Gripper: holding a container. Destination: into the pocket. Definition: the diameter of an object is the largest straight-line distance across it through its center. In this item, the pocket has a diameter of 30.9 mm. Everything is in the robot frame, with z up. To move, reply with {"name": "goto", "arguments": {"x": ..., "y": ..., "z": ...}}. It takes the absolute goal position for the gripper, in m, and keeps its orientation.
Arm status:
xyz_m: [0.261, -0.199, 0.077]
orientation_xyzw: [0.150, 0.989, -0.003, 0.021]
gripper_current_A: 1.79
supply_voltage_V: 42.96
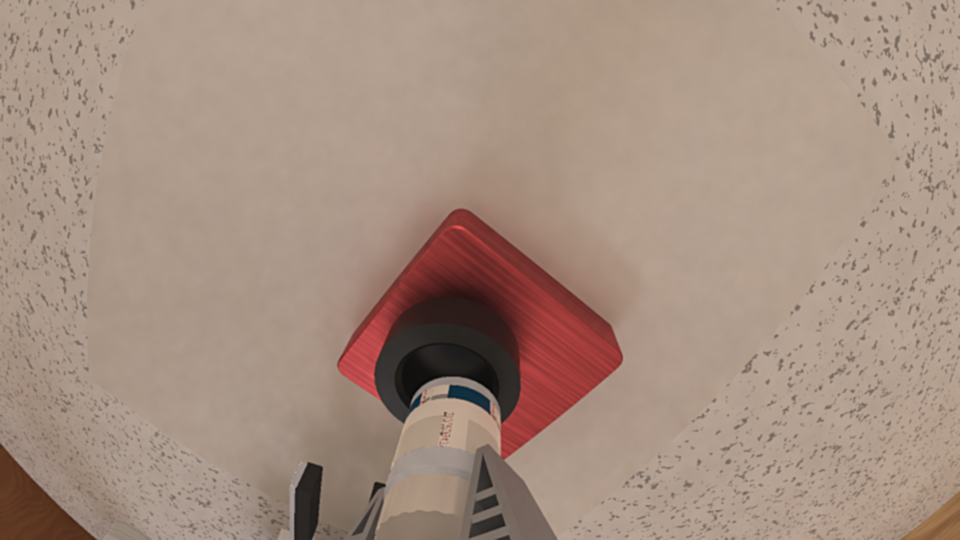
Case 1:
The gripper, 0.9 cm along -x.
{"name": "goto", "arguments": {"x": 0.252, "y": -0.199, "z": 0.077}}
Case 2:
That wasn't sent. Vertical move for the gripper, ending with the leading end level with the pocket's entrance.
{"name": "goto", "arguments": {"x": 0.261, "y": -0.199, "z": 0.071}}
